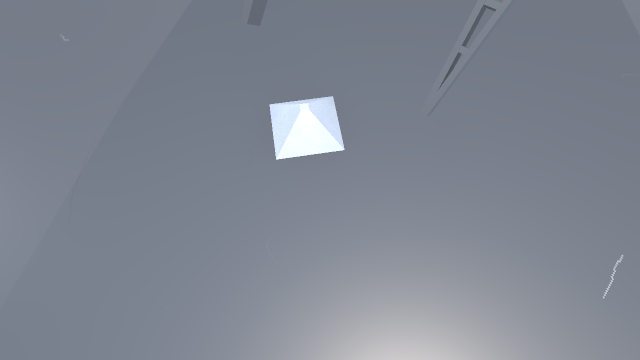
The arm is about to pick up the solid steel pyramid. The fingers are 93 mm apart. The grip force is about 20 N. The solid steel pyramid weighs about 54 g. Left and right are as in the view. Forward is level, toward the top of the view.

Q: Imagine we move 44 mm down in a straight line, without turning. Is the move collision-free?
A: No.
